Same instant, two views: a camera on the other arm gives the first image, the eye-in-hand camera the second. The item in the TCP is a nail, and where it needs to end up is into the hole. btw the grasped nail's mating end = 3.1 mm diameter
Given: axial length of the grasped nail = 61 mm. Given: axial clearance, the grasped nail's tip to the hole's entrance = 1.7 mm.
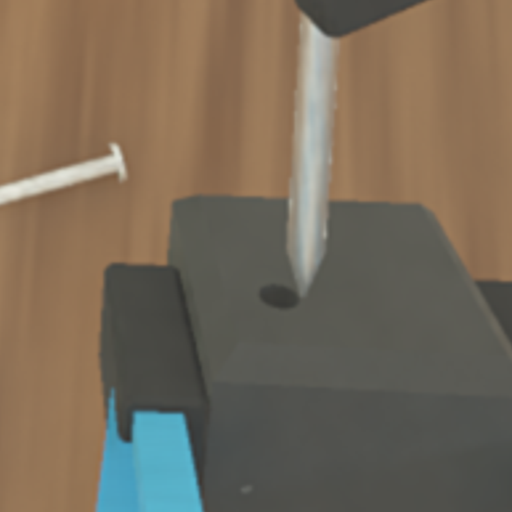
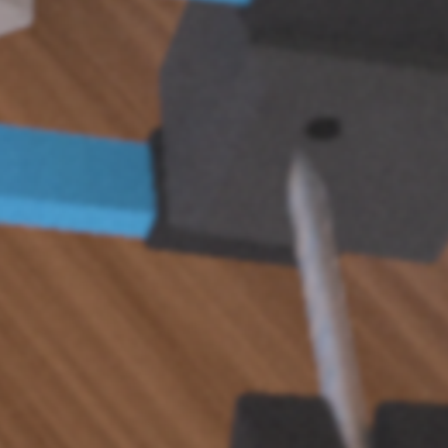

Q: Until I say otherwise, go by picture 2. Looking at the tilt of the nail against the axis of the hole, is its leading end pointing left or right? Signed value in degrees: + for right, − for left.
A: -1
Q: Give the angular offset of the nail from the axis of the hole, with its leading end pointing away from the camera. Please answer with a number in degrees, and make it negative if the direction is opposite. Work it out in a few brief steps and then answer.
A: If it were straight, the nail would be seen about 50° from end-on
It's seen about 48° from end-on
Its rear end leans 50 - 48 = 2° towards the camera, so its leading end points away from the camera
=> 2
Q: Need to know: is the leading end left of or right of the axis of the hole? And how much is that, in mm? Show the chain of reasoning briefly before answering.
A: Leading end at (299, 150), hole at (323, 129)
Gap along the axis ≈ 1.7 mm
Pushed straight in, it lands at (297, 136)
Its miss has a component of 27.6 px left
Scale that way ≈ 11.21 px/mm
Offset = 27.6 / 11.21 = 2.5 mm
=> Left, 2.5 mm
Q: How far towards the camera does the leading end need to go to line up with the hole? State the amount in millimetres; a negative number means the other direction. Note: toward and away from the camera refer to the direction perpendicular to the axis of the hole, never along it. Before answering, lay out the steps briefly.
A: Picture 2: leading end at (299, 150), hole at (323, 129)
Picture 1: leading end at (302, 295), hole at (278, 296)
Let g be the gap along the axis, d the offset away from picture 2's camera, and s the offset to the right in picture 2
s ≈ -2.5 mm
In picture 2 it looks 1.6 mm out along the axis: 0.76 g + 0.65 d + 0.01 s = 1.6
In picture 1 it looks 1.9 mm across the axis (right is positive): 0.77 d - 0.64 s = 1.9
Solving: g = 1.8 mm, d = 0.4 mm
=> 0.4
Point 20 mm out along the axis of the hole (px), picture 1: (303, 97)
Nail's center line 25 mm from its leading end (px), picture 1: (319, 35)
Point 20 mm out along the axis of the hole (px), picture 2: (354, 311)
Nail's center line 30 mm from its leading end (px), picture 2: (348, 430)
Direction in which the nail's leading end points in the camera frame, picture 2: [0.07, -0.68, 0.73]
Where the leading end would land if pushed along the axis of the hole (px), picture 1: (300, 311)
